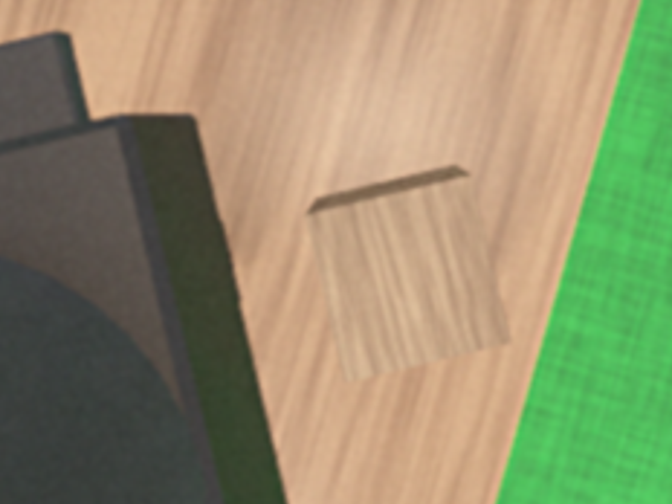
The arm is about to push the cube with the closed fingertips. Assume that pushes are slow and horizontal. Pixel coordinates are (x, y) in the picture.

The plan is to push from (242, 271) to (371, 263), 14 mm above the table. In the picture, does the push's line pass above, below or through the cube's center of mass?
Through it

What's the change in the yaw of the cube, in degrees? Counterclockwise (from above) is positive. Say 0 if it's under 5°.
0
